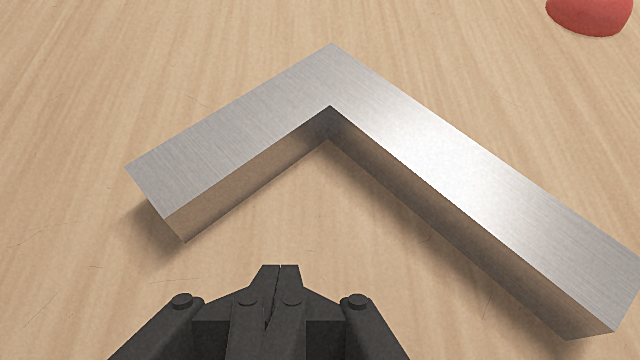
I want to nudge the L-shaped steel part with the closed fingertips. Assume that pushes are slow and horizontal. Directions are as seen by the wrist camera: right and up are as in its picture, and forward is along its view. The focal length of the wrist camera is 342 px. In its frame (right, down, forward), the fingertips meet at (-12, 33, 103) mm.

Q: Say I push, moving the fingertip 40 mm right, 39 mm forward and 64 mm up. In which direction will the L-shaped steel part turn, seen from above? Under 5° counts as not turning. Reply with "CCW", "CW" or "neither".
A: neither
